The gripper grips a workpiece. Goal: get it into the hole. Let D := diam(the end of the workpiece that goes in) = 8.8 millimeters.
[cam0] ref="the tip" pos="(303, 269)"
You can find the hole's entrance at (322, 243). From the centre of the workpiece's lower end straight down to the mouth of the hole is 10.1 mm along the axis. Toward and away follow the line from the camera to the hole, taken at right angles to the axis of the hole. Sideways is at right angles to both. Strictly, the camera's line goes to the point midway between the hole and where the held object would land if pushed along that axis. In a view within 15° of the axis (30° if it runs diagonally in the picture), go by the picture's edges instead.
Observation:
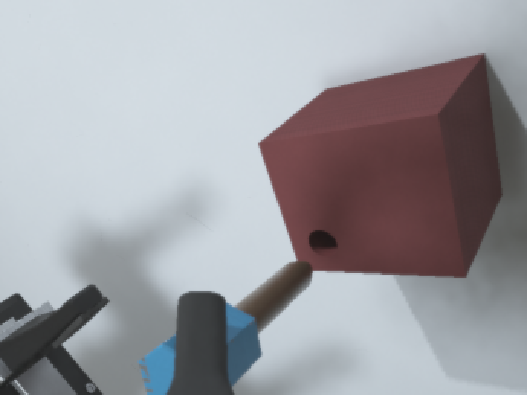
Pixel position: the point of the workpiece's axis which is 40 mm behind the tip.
(239, 326)

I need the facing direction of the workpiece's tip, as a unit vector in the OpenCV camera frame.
[0.53, -0.30, 0.79]

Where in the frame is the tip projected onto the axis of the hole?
(307, 261)

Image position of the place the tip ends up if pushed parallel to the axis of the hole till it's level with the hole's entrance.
(318, 251)

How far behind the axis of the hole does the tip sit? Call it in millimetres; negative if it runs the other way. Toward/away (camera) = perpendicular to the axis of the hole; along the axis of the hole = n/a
3.6

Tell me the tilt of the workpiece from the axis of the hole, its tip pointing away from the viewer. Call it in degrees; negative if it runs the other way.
17

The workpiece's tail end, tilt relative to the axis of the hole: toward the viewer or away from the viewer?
toward

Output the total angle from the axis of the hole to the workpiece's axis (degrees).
17°
